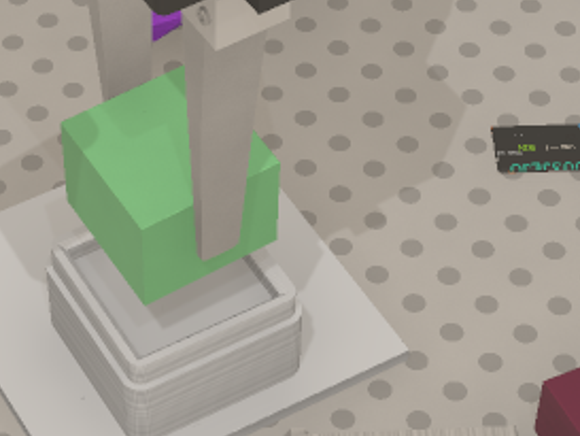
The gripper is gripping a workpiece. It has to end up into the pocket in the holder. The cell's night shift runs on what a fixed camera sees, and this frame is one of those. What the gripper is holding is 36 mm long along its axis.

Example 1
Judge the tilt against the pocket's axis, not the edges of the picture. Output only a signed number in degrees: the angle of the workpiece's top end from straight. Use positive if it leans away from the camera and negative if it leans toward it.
-3.7
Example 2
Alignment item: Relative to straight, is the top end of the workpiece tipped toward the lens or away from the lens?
The top end is tipped 3.7° toward the lens.
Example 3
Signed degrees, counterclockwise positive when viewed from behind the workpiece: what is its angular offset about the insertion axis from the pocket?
+2.2
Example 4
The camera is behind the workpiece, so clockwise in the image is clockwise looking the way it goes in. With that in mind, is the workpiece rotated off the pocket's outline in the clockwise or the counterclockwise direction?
It's rotated off in the counterclockwise direction.
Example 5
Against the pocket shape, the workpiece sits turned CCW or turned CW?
CCW
